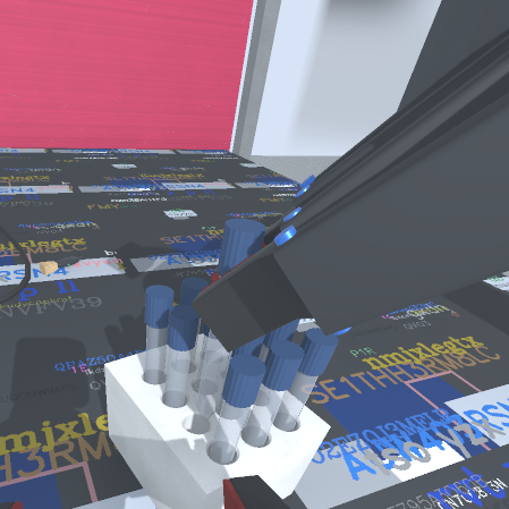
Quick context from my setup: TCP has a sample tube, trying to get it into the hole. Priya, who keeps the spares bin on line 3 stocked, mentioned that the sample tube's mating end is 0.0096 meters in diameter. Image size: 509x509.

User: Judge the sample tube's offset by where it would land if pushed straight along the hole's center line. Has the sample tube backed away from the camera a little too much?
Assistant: Yes
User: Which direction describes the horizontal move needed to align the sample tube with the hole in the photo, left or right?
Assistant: Left
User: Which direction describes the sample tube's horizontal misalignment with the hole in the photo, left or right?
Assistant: Right
